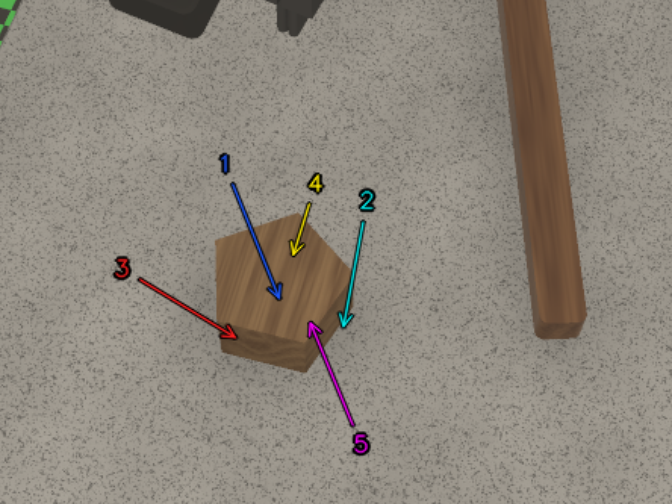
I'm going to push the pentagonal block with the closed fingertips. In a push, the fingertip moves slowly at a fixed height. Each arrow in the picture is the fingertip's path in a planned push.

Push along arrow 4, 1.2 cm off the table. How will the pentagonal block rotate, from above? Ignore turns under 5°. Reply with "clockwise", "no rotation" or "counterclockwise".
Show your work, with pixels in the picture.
The push goes from (309, 203) to (293, 254).
In the picture, it goes mostly down.
The center of mass is at (279, 294). Projected to the push's height, it's at (279, 300).
The push's line passes through the center of mass.
Pushing down, through the center of mass, slides it with almost no turn.
Answer: no rotation
